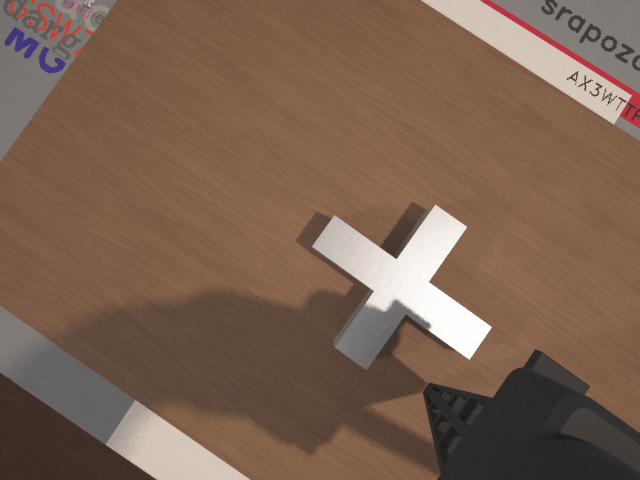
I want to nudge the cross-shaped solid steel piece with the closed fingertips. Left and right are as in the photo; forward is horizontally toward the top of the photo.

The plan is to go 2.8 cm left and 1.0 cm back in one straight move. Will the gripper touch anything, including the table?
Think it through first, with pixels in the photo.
Path of the gripper's tip: [430, 390] to [385, 406]
Height above the table: 1.0 cm to 1.0 cm
Nothing is in the way.
Answer: No.
